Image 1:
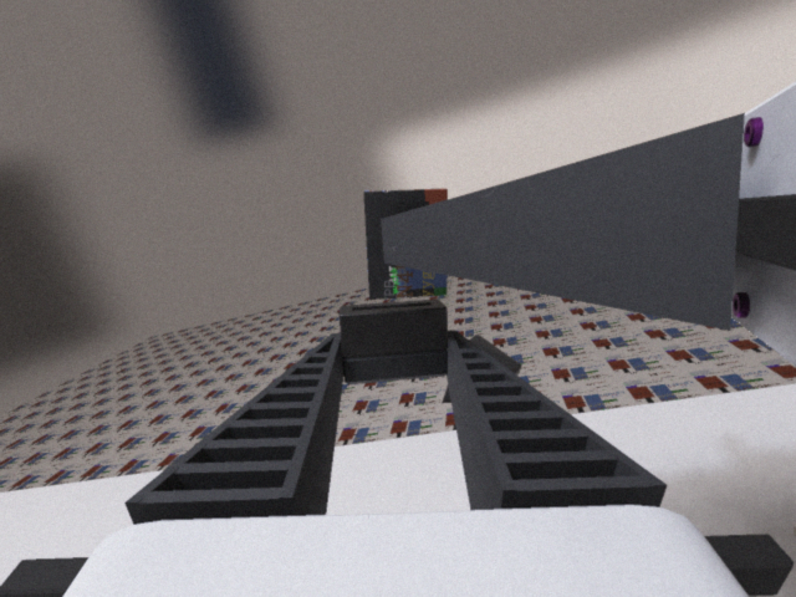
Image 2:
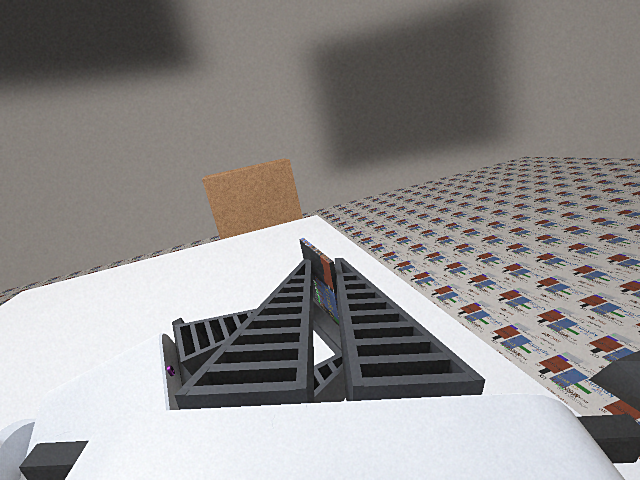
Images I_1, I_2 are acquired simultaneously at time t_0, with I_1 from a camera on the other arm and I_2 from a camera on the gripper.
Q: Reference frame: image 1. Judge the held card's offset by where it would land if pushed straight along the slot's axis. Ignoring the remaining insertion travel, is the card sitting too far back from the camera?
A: No.
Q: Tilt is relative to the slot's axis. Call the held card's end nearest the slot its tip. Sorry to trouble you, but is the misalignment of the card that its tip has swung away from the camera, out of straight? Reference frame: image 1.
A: Yes
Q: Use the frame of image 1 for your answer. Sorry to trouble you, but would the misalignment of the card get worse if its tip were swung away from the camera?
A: Yes
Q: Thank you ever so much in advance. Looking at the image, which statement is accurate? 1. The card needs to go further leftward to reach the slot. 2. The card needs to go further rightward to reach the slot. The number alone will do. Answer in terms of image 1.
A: 1
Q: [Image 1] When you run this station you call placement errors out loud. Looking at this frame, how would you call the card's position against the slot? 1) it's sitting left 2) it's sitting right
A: 2
